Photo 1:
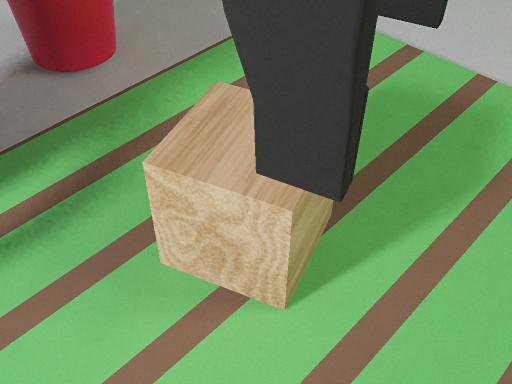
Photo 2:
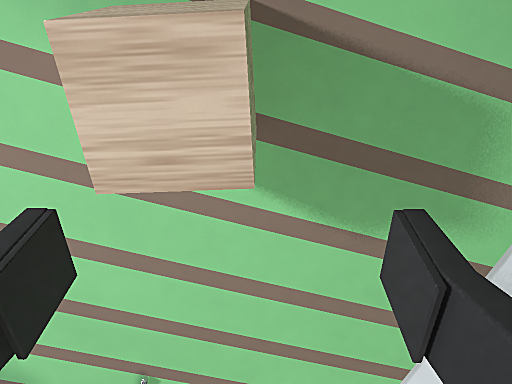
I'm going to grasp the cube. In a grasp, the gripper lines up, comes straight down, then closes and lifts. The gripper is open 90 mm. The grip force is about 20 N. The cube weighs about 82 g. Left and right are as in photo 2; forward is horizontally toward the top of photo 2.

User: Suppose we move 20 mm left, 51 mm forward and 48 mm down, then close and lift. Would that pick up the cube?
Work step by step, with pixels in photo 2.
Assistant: Open fingertips: (34, 28) and (309, 26)
Their height above the table: 23 mm
Way in: clear.
The fingers overlap it by 28 mm from their tips.
Width at the pads: 52 mm
Once gripped, the pads press on it head-on.
Weight: about 82 g
Center of mass: (177, 90), 21 mm horizontally from the middle of where it's gripped
The pads can hold that.
Answer: Yes.
